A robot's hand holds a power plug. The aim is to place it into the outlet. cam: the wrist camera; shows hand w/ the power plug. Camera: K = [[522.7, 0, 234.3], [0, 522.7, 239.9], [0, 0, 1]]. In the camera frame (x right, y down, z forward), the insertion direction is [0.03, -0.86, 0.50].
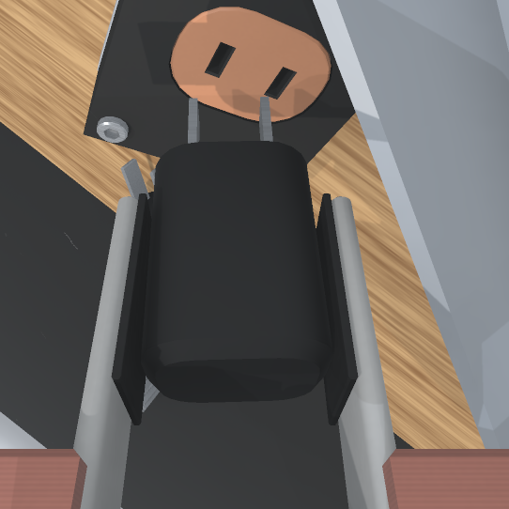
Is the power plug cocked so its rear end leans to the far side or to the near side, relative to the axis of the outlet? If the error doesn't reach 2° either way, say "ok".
near side
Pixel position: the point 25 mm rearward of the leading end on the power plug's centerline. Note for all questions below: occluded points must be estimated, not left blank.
[232, 219]
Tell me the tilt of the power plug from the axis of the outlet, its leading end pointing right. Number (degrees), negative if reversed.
-3
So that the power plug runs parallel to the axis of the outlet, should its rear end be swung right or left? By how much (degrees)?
3° left
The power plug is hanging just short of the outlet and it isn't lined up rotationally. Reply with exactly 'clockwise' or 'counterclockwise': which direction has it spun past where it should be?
counterclockwise
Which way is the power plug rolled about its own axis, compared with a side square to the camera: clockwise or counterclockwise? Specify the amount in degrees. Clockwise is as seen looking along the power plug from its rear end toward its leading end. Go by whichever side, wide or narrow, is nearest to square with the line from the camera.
1° clockwise
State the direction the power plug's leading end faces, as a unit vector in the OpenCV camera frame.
[-0.03, -0.83, 0.56]
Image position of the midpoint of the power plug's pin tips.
[229, 109]
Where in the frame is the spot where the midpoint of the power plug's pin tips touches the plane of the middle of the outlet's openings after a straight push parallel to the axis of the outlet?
[230, 76]
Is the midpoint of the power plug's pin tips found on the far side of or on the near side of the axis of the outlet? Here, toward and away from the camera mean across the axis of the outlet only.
far side
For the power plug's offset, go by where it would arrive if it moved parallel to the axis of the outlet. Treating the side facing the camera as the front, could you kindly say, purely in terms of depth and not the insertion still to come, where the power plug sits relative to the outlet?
Behind it
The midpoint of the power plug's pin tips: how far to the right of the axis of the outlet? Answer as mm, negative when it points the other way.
-4
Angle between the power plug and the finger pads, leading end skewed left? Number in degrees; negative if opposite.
2
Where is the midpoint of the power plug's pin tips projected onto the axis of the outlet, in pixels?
[249, 105]
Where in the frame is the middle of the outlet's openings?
[250, 72]
